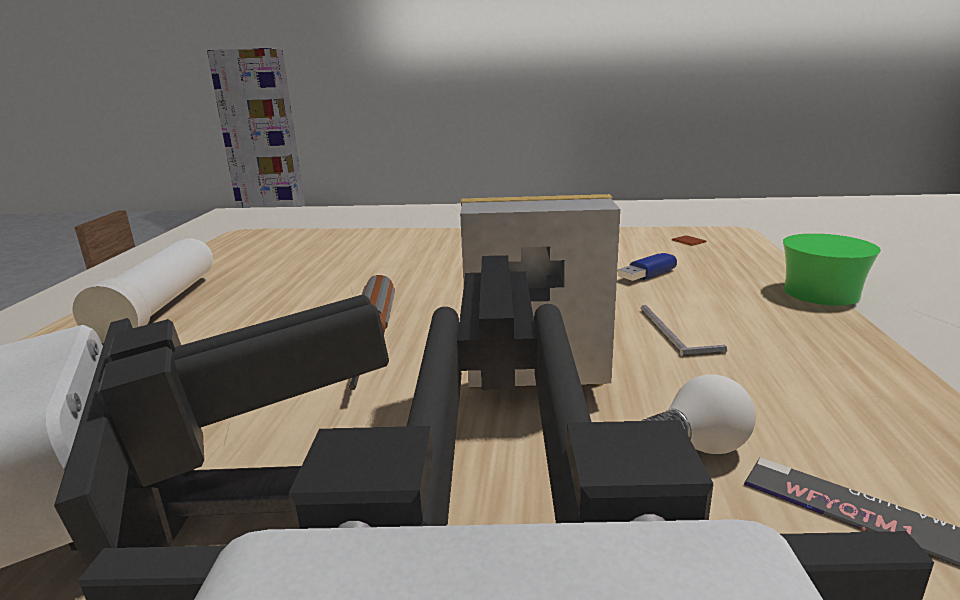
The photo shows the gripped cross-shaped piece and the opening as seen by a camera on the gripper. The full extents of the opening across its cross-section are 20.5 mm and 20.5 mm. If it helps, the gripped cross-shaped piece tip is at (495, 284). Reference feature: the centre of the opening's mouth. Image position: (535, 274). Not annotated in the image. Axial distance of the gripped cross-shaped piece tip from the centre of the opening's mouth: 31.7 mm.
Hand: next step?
Move the gripped cross-shaped piece 13.2 mm right and 9.8 mm farther from the camera. Then push it straight in.

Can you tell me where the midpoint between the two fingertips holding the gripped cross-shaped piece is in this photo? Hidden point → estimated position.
(497, 343)

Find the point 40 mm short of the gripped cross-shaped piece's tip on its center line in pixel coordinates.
(497, 342)

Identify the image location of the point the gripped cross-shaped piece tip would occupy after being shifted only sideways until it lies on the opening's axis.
(542, 308)

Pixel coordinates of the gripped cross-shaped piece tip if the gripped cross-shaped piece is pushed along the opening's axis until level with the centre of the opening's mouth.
(495, 253)

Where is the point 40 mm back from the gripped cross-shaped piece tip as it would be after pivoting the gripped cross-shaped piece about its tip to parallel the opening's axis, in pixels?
(497, 342)

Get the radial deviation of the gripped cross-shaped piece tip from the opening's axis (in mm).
16.5 mm
